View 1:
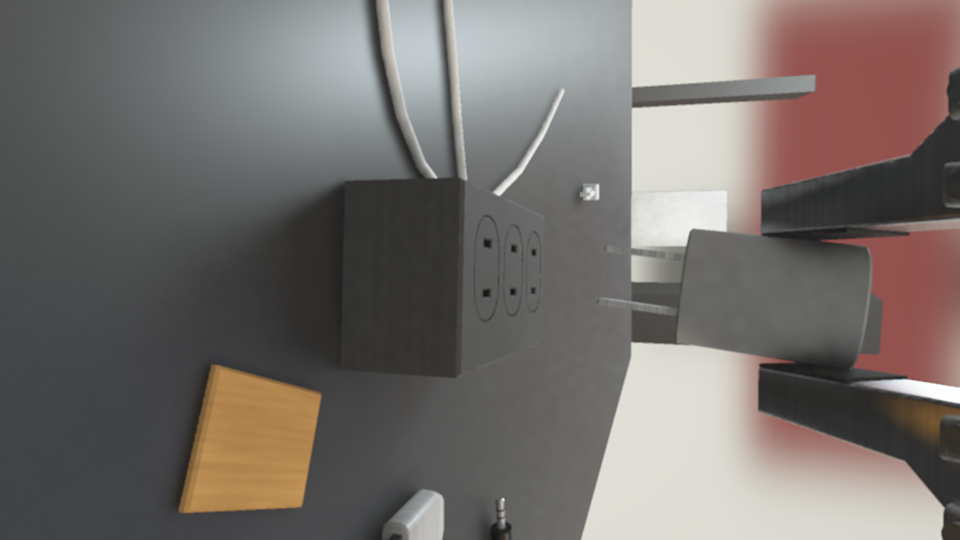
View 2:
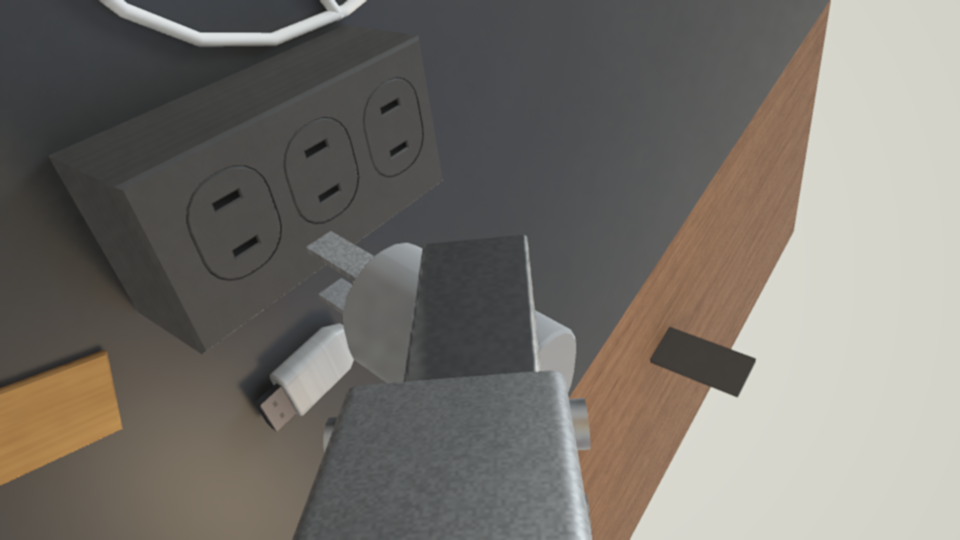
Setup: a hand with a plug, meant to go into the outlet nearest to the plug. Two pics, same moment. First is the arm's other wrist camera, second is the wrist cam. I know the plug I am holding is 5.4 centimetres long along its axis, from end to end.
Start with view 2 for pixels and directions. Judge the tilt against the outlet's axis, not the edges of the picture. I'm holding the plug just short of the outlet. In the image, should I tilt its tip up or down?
Down
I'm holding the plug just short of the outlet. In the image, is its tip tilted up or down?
Up
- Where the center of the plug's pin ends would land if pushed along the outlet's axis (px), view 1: (487, 272)
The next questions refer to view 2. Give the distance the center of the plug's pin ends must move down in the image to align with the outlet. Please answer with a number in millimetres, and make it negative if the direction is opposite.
-0.4
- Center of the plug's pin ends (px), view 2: (324, 265)
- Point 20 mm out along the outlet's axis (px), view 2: (293, 249)
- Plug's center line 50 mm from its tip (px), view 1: (835, 305)
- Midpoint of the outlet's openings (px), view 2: (237, 224)
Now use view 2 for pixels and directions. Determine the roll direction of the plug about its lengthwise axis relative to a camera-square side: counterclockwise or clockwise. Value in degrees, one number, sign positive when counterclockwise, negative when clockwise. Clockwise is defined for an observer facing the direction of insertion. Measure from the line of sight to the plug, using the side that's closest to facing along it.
-32.4
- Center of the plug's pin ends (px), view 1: (603, 274)
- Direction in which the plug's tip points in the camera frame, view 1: [-0.93, -0.13, 0.34]
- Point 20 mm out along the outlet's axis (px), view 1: (565, 269)
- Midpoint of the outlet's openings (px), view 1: (487, 268)
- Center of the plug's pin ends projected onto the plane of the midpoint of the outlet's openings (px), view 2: (239, 227)
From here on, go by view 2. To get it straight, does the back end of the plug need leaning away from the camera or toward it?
Toward the camera
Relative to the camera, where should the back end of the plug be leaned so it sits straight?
Toward the camera
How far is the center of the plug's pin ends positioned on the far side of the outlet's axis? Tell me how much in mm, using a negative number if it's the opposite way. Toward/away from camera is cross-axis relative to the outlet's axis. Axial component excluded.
+1.0
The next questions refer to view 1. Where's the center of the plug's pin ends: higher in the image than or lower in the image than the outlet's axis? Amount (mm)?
Lower, 1.0 mm
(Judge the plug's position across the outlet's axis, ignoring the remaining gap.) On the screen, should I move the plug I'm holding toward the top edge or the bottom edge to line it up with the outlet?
top
